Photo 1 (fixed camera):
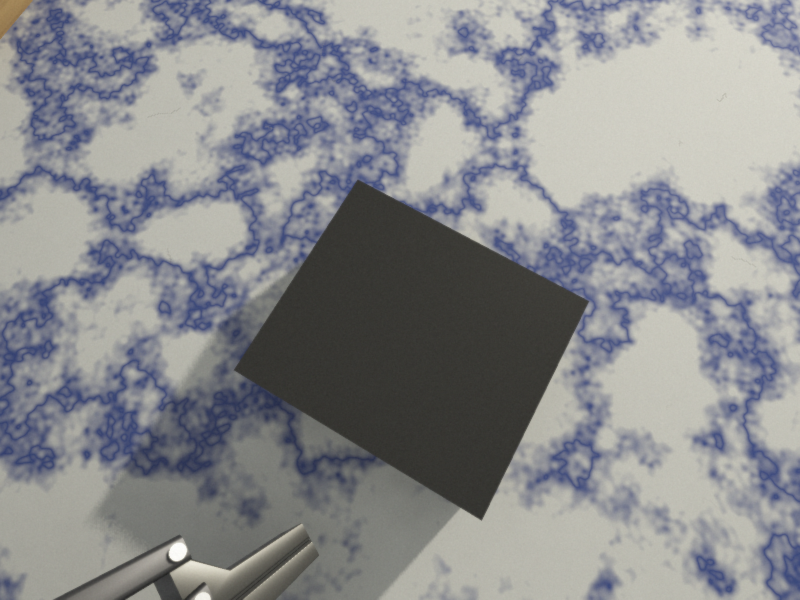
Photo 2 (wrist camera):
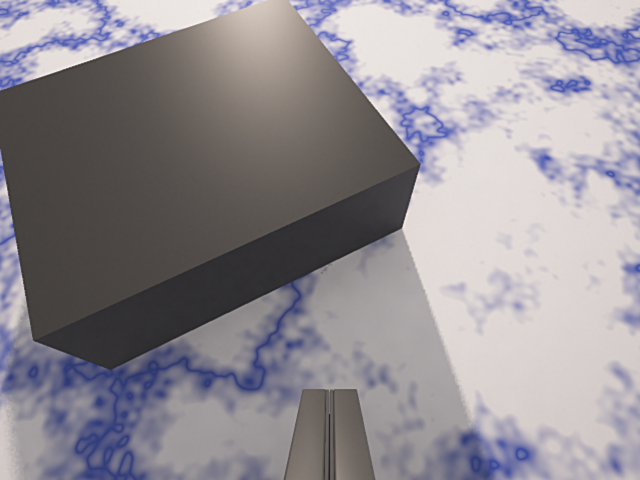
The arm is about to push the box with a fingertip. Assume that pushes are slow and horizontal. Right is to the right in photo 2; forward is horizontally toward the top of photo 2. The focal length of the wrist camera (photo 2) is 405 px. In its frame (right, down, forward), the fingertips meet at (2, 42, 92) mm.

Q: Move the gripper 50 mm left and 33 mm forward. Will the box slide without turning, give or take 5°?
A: No
